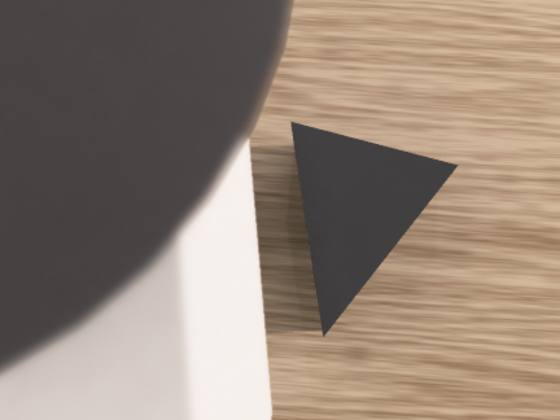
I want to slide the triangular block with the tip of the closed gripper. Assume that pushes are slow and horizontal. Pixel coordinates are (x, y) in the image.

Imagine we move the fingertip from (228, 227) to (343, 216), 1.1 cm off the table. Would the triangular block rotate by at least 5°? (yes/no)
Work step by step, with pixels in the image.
In the image, it goes mostly right.
The center of mass is at (354, 212).
The push's line passes through the center of mass.
Pushing right, through the center of mass, slides it with almost no turn.
Answer: no
